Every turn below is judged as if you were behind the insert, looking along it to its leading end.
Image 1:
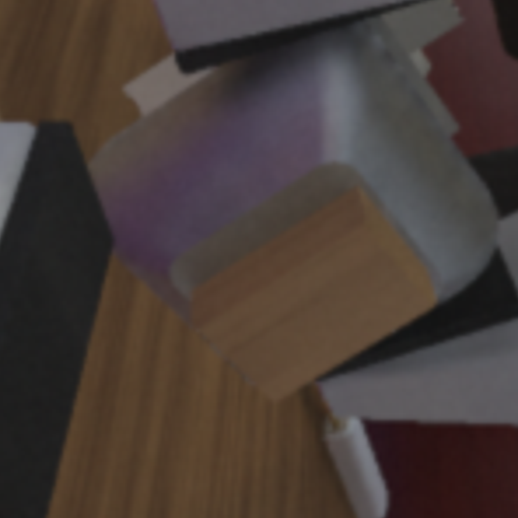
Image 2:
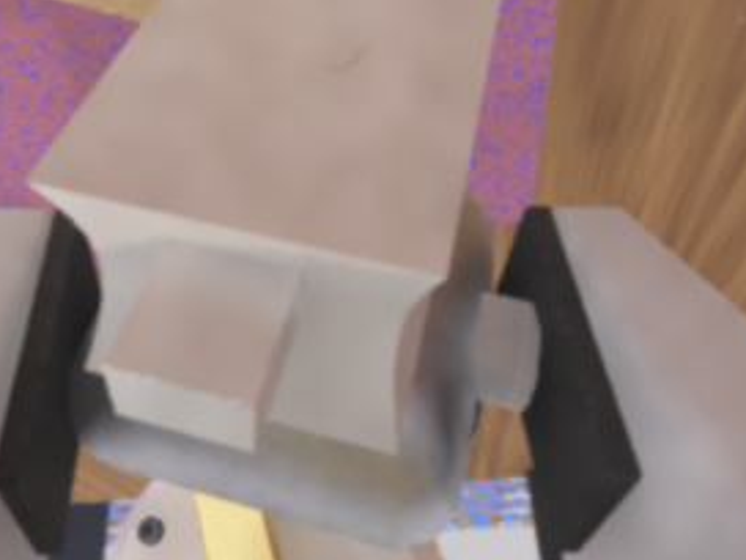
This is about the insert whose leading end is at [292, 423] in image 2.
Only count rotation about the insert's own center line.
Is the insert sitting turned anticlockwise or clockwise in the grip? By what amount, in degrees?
clockwise, 17.4°
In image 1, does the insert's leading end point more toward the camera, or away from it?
toward
